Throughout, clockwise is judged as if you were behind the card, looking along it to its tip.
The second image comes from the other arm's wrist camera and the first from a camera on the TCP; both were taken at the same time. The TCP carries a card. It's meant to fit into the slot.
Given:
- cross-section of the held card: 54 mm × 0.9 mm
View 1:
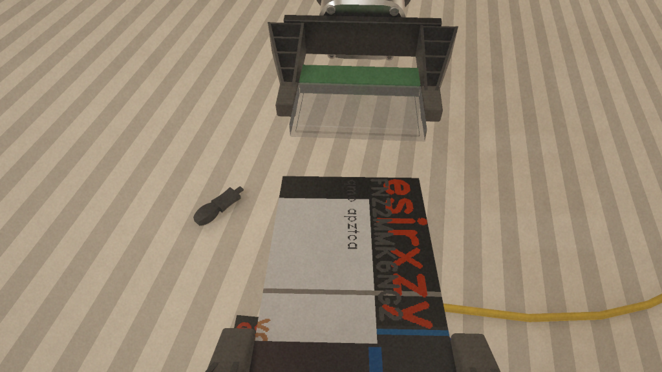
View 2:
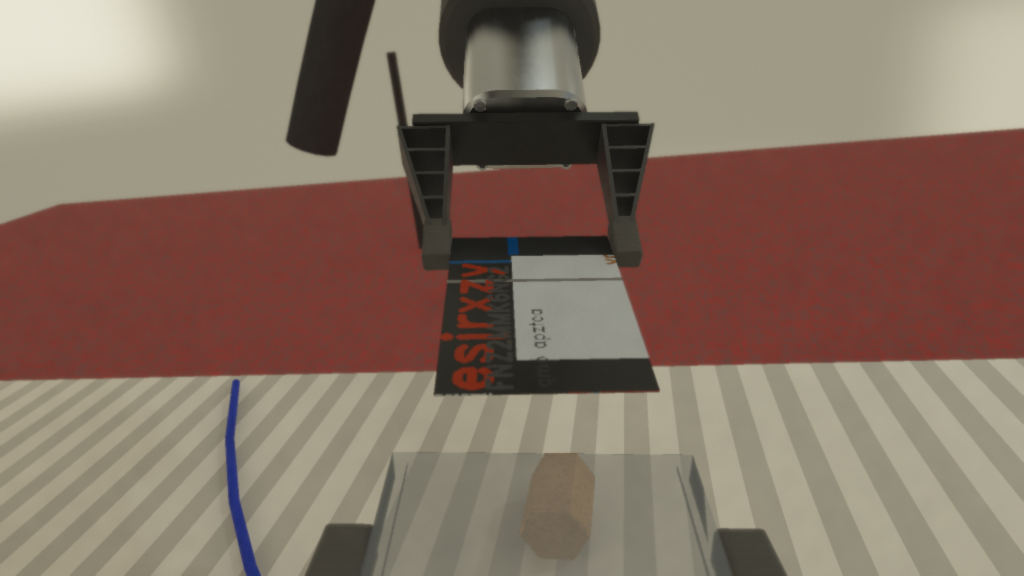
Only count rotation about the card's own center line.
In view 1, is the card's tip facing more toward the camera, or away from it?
Away
